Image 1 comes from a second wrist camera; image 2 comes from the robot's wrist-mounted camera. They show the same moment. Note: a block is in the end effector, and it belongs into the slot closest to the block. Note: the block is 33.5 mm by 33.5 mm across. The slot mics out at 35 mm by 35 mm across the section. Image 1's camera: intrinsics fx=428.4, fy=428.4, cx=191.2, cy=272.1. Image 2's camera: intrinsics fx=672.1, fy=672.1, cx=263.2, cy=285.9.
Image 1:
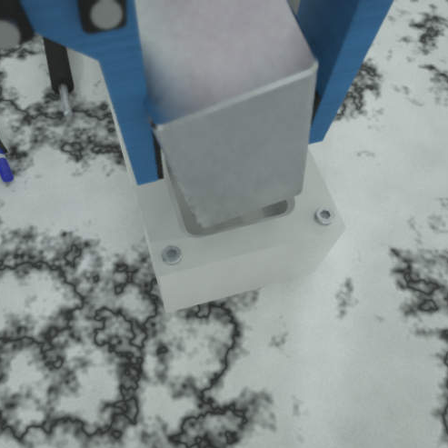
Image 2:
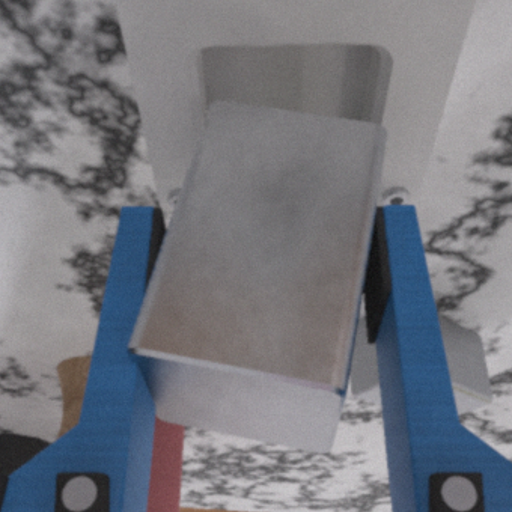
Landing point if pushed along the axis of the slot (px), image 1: (231, 183)
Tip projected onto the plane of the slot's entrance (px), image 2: (294, 133)
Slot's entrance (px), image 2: (287, 122)
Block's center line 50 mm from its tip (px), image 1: (210, 41)
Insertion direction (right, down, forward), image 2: [0.00, -0.85, 0.53]
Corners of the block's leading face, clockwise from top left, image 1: (172, 142), (266, 107), (302, 192), (200, 228)
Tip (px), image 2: (295, 168)
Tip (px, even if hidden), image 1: (234, 166)
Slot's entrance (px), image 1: (224, 177)
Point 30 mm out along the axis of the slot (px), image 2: (291, 241)

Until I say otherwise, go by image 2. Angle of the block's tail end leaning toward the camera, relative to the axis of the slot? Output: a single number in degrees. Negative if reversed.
-2

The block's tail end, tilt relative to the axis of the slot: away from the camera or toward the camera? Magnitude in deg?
Away, 2°
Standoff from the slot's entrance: 10 mm
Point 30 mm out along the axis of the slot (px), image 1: (232, 112)

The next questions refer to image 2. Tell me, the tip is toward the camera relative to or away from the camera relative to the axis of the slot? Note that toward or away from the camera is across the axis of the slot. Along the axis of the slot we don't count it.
Away

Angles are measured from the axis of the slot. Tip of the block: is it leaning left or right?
Right.

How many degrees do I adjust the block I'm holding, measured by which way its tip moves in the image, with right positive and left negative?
-12°
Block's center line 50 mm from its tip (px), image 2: (239, 399)
